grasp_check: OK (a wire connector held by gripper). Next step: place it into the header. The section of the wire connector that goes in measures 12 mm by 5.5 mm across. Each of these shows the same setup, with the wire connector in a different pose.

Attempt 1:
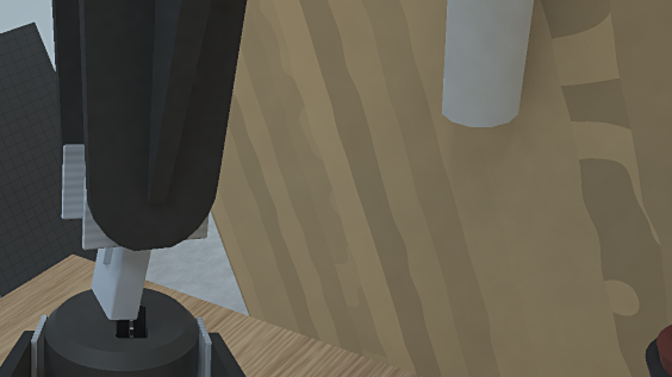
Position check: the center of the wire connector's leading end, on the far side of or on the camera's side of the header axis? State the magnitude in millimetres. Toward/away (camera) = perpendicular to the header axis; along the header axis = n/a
3.1 mm to the camera's side

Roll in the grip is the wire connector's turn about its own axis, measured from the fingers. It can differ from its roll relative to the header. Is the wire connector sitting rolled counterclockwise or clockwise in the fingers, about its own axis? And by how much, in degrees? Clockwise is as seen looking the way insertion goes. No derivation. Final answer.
0°

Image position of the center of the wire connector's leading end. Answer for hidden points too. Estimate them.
x=112, y=303

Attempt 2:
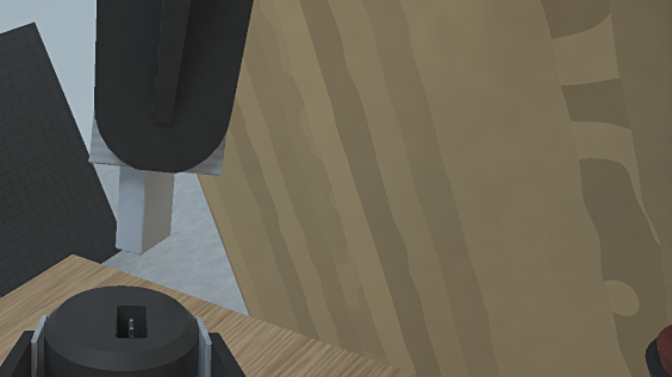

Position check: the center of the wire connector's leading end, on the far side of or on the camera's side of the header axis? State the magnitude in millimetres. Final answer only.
0.7 mm to the camera's side

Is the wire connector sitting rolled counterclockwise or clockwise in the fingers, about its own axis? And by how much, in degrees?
31° clockwise

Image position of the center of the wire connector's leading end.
x=143, y=242

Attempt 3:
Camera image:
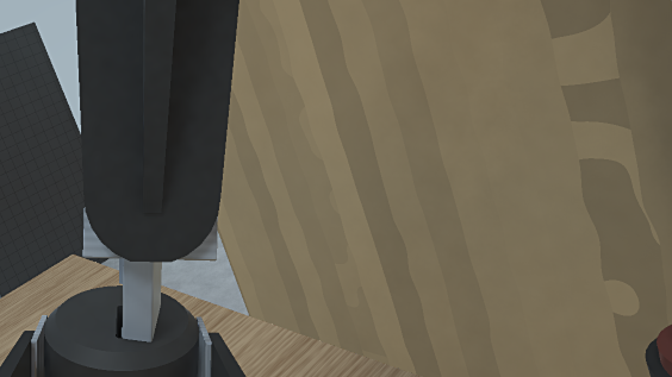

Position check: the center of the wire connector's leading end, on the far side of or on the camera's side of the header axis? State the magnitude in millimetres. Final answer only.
1.6 mm to the camera's side

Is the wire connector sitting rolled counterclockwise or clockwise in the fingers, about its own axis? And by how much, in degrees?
11° clockwise

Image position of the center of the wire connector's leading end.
x=142, y=321

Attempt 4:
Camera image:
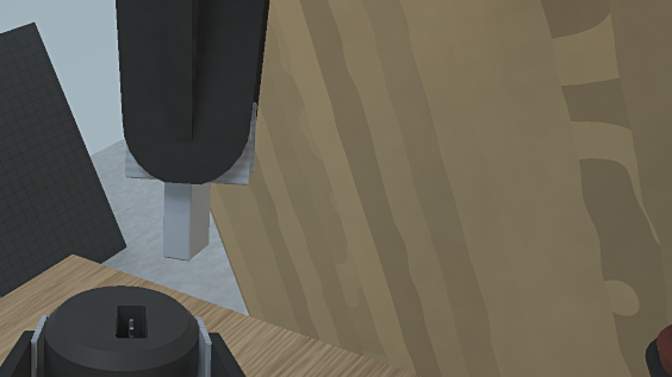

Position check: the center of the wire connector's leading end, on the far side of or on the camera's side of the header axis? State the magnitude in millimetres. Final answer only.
4.3 mm to the far side

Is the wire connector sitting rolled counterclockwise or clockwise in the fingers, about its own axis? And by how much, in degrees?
10° clockwise

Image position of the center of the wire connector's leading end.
x=186, y=251
